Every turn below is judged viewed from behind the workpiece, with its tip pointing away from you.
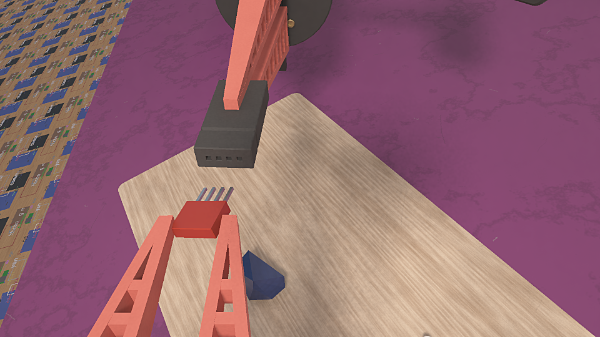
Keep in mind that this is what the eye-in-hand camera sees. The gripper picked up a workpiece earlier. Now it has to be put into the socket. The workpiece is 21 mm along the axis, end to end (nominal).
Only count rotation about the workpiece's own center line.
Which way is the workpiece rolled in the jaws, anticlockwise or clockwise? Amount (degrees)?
Anticlockwise, 13°
